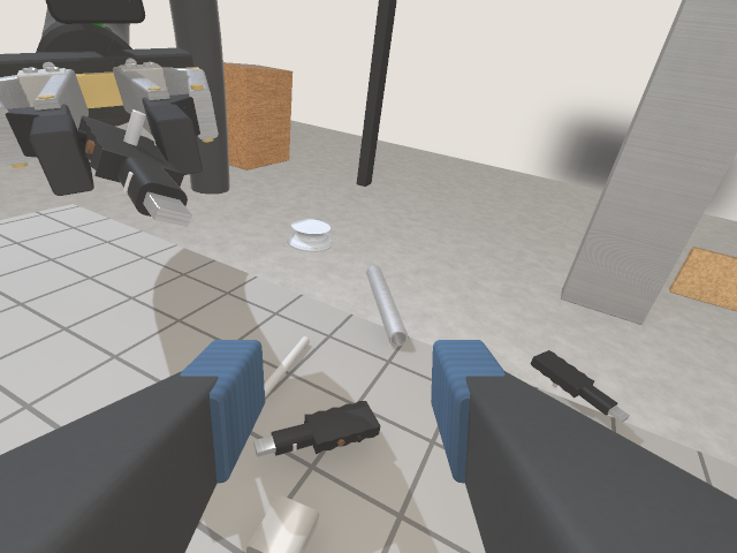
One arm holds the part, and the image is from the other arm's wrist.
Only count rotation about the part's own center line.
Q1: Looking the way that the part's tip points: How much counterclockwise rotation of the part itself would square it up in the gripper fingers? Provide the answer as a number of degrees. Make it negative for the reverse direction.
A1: -30
